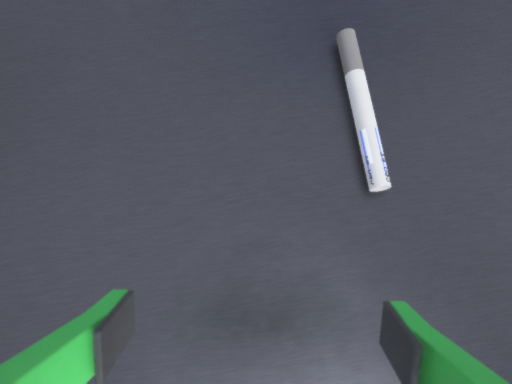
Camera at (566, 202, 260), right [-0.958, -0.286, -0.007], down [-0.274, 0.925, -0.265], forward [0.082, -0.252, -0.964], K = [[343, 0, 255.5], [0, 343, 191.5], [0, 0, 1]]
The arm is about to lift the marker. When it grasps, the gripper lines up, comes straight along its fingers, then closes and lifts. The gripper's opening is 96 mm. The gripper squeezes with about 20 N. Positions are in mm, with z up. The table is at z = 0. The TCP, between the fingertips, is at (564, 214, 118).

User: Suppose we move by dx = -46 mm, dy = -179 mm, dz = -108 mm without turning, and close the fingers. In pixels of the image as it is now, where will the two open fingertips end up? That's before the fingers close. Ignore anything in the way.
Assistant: (314, 96) and (433, 100)

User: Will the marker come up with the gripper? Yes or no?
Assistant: Yes

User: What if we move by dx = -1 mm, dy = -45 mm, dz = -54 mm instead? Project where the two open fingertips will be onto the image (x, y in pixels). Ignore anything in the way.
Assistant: (198, 226) and (365, 233)

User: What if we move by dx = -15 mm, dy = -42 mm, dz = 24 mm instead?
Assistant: (197, 207) and (472, 218)
